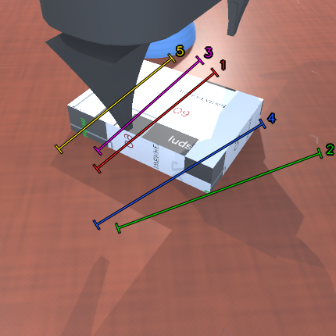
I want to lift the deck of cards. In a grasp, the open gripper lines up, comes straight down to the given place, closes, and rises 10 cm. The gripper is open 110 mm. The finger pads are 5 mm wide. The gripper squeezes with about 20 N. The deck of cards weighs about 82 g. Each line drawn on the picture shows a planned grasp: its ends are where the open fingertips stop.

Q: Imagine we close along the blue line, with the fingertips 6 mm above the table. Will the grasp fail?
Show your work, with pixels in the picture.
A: Open fingertips: [96, 224] and [262, 123]
Way in: clear.
The fingers overlap it by 12 mm from their tips.
They meet a corner or a slope.
That's too steep for friction to hold.
Answer: Yes.
